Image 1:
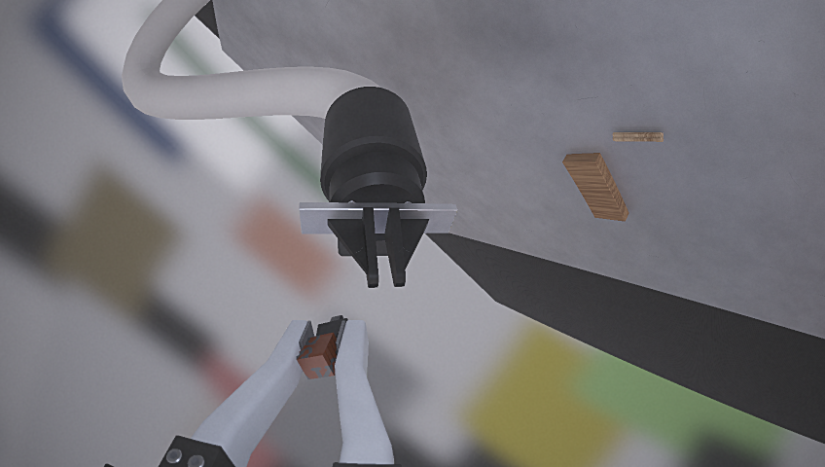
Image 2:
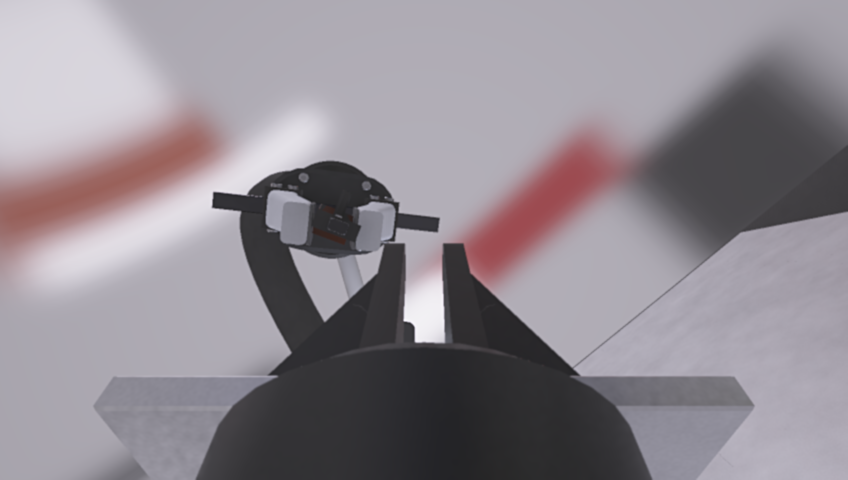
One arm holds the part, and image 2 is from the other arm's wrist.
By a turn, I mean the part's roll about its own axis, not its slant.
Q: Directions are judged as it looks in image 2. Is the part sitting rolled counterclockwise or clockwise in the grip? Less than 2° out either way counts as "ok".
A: Clockwise
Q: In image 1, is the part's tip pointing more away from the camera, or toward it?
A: Away
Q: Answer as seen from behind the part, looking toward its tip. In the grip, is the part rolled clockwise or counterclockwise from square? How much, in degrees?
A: 15.4° counterclockwise
